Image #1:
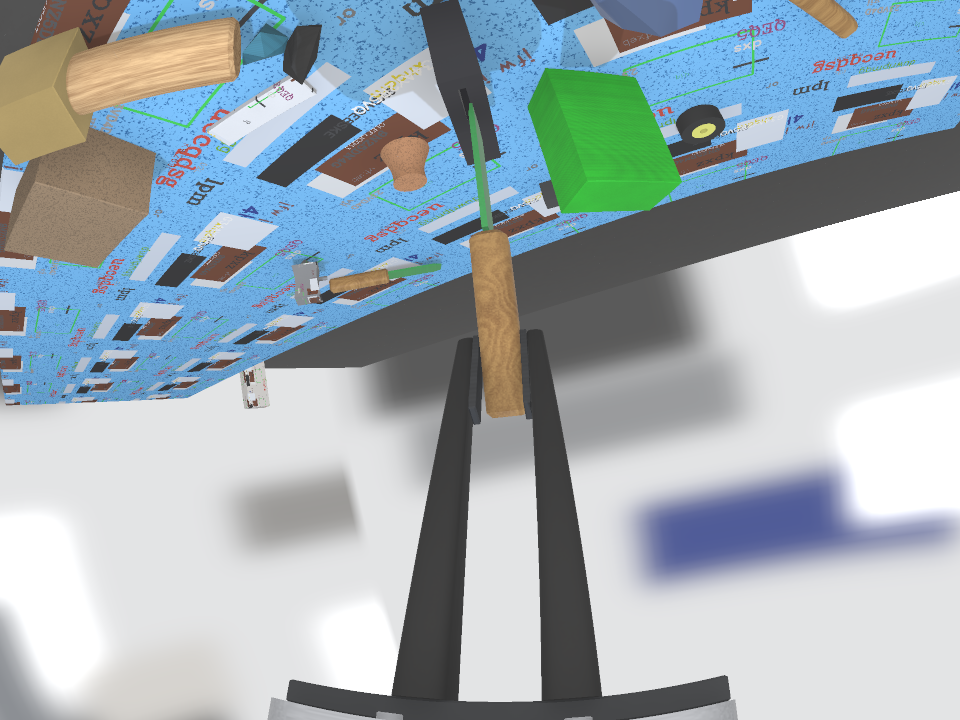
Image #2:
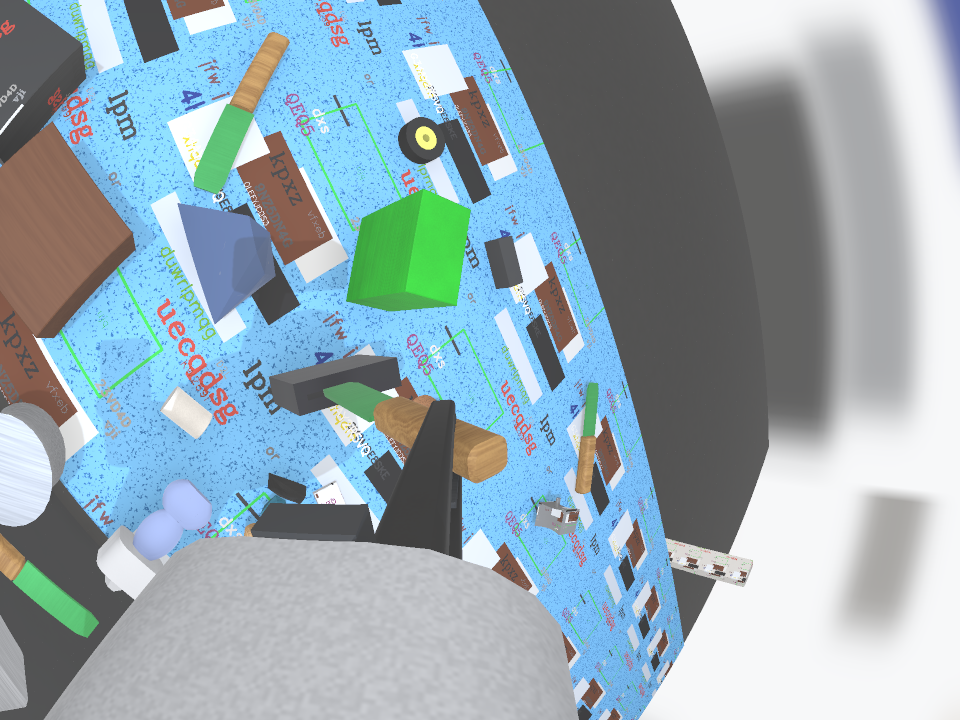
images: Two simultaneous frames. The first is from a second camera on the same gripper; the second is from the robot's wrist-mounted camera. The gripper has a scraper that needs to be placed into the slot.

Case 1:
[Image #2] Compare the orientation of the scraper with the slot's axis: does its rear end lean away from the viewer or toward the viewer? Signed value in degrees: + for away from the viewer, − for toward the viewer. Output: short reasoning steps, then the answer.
If it were straight, the scraper would be seen about 24° from end-on
It's seen about 26° from end-on
Its rear end leans 26 - 24 = 2° away from the viewer, so its tip points toward the viewer
=> 2
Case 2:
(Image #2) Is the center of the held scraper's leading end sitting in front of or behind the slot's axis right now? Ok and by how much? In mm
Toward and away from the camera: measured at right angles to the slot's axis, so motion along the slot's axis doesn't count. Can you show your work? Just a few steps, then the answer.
Image #2: tip at (336, 386), slot at (325, 392)
Image #1: tip at (474, 114), slot at (466, 104)
Let g be the gap along the axis, d the offset away from image #2's camera, and s the offset downward in image #2
s ≈ -5.0 mm
In image #2 it looks 5.1 mm out along the axis: 0.38 g + 0.92 d + 0.02 s = 5.1
In image #1 it looks 5.2 mm out along the axis: 0.77 g + 0.57 d - 0.29 s = 5.2
Solving: g = 1.0 mm, d = 5.2 mm
=> 5.2 mm behind
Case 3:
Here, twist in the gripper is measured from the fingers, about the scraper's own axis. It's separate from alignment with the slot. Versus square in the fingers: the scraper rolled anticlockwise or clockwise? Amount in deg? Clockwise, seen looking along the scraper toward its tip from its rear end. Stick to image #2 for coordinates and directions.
0°
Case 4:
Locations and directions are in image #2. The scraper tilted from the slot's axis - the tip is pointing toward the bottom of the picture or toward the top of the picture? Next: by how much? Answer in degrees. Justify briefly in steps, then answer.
Tip at (336, 386)
50 mm back along its center line: (377, 407)
If it were straight, that would be at (377, 396)
The difference has a component of 10.4 px toward the bottom of the picture
At about 2.09 px/mm, that's 10.4 / 2.09 = 5.0 mm
Its rear end leans asin(5.0 / 50) = 6° that way, so its tip points toward the top of the picture
=> 6° up
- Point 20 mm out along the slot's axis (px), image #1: (475, 139)
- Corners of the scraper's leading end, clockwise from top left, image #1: (469, 103), (472, 102), (478, 125), (476, 125)
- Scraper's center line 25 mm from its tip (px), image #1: (479, 159)
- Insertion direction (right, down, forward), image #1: [-0.20, -0.97, 0.12]
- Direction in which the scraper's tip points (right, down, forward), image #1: [-0.10, -0.99, 0.13]
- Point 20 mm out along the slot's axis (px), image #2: (339, 396)
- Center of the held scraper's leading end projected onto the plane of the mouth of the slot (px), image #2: (335, 386)
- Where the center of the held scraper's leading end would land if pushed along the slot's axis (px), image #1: (473, 112)
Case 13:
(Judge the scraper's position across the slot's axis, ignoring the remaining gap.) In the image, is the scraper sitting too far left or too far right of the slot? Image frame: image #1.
Right
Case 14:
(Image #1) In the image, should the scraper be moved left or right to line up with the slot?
Left
